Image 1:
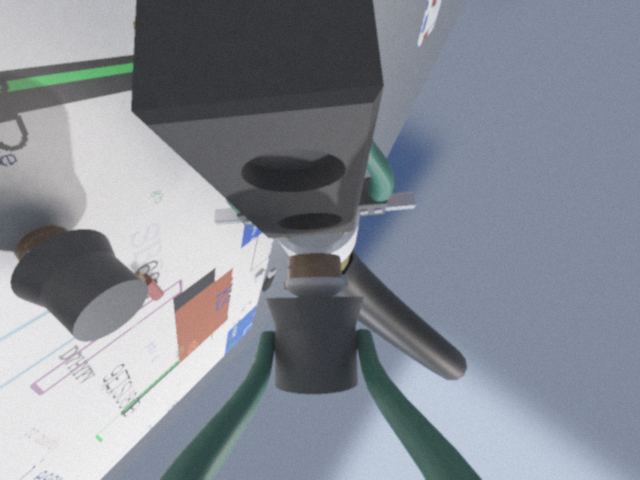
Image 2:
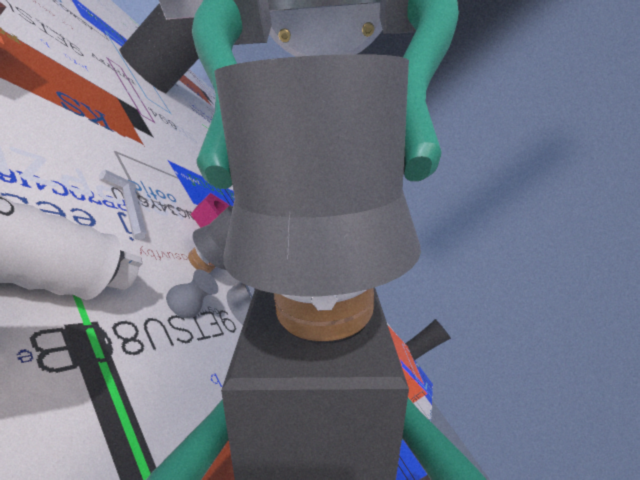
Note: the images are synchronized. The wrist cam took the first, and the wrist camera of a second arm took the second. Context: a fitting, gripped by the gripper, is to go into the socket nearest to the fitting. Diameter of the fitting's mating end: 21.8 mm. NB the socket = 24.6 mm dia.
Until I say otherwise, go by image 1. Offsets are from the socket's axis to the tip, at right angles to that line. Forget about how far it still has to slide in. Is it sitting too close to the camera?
No

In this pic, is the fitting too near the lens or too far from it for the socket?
Too far
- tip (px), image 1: [314, 256]
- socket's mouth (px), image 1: [310, 222]
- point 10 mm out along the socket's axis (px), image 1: [312, 248]
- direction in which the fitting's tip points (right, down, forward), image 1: [-0.02, -0.98, 0.19]
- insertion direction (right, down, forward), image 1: [-0.07, -0.98, 0.20]
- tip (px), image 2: [324, 310]
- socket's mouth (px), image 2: [324, 314]
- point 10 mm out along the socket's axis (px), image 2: [324, 283]
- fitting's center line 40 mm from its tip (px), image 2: [314, 125]
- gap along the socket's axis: 11.2 mm
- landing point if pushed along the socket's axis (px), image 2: [324, 349]
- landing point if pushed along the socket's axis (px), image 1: [312, 230]

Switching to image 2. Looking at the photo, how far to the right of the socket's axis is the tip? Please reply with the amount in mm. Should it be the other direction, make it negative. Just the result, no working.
0.2
